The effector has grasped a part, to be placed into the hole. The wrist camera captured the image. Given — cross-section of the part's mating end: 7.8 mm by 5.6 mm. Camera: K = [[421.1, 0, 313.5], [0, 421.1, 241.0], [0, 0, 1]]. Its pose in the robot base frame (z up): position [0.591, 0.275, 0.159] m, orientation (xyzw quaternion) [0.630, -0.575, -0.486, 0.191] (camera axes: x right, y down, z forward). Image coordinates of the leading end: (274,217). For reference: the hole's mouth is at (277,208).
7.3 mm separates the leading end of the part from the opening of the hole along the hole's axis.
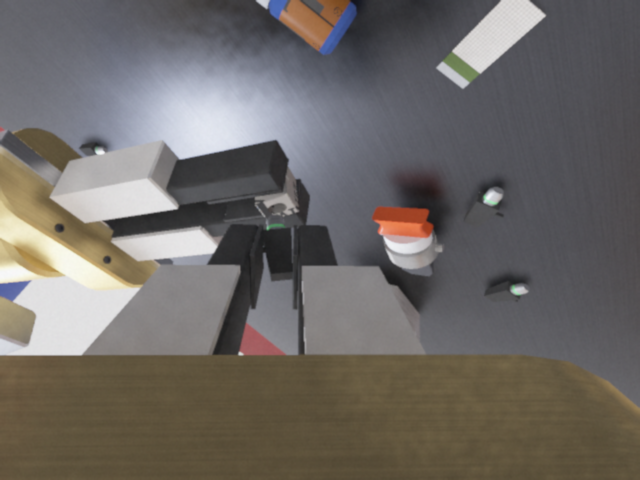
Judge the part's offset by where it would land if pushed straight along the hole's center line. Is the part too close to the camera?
Yes.

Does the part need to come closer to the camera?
No.

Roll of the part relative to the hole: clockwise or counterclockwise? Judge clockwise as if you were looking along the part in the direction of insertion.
clockwise

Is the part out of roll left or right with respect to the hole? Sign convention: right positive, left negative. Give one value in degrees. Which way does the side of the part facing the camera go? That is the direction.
23.6

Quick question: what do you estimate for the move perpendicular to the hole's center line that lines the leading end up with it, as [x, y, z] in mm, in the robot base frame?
[-2.7, -0.9, -0.4]

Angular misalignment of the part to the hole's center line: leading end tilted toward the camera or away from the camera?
away

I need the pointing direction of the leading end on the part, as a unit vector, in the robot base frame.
[-0.07, 0.53, -0.84]

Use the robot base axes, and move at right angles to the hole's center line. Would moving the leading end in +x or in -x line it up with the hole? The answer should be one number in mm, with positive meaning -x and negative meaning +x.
2.7
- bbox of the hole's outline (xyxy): [268, 202, 286, 213]
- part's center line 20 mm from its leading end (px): (279,252)
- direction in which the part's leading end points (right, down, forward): [-0.15, -0.78, 0.61]
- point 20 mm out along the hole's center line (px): (279,243)
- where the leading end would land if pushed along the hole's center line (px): (274,205)
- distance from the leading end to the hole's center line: 2.9 mm
